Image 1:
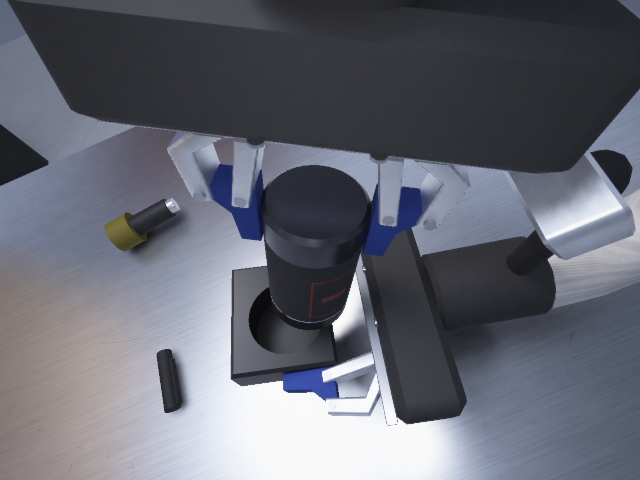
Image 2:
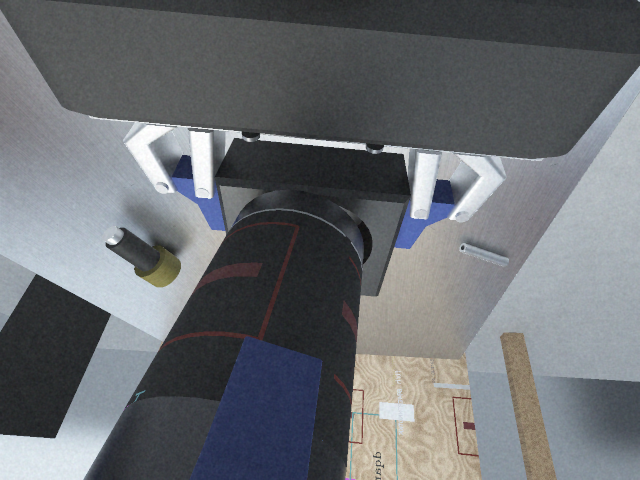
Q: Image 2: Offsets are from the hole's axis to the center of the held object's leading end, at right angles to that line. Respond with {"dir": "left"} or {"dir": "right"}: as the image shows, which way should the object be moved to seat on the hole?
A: {"dir": "right"}

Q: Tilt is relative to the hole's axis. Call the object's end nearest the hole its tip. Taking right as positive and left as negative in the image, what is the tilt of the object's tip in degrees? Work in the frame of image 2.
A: 5°

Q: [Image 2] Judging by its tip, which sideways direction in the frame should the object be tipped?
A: Left

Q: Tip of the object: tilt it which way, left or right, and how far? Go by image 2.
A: 5° to the left

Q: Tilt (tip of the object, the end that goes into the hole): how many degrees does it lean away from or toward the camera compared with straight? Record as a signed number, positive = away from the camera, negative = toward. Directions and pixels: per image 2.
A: 6°

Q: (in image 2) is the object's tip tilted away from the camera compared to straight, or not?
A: yes

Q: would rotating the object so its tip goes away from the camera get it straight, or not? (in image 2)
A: no

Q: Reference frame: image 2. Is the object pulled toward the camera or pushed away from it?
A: pulled

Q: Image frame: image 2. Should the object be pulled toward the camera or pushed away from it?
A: pushed
